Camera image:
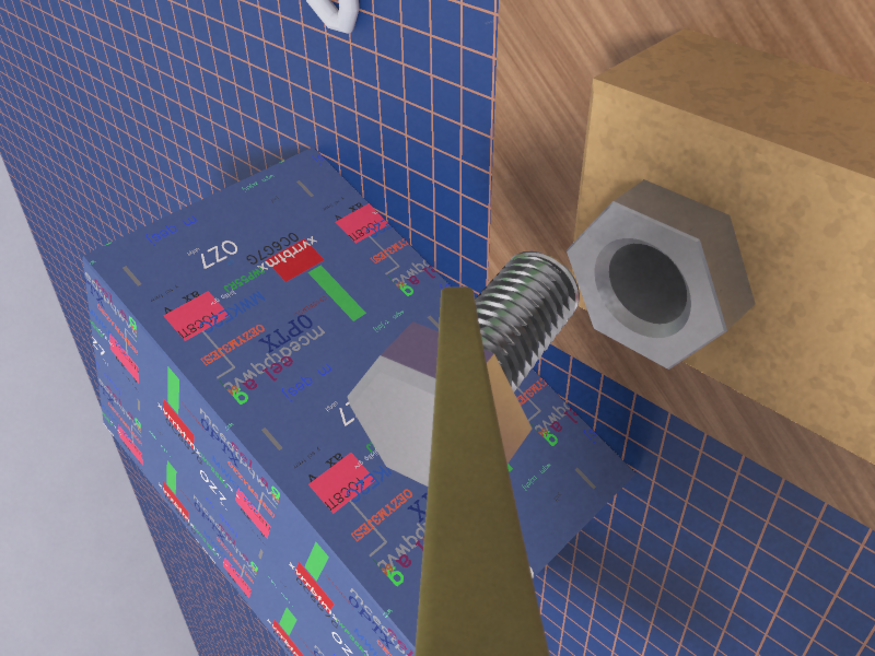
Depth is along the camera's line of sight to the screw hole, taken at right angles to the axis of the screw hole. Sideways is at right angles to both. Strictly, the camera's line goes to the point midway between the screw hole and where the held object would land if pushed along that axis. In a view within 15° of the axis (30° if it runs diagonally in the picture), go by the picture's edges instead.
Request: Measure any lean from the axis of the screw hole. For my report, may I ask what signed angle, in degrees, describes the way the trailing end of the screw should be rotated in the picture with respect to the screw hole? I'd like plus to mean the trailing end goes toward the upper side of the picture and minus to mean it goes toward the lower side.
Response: +10.2°
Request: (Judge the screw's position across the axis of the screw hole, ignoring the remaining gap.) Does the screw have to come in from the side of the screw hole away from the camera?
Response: Yes
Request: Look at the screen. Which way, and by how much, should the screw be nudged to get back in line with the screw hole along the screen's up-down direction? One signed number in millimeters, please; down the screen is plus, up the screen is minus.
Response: +11.8 mm
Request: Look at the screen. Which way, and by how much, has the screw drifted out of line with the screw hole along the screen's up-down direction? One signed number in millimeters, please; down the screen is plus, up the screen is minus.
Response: -11.8 mm
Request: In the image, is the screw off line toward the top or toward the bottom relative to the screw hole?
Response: Toward the top
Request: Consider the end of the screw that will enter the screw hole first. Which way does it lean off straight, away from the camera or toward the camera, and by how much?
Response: Away from the camera, 7.3°
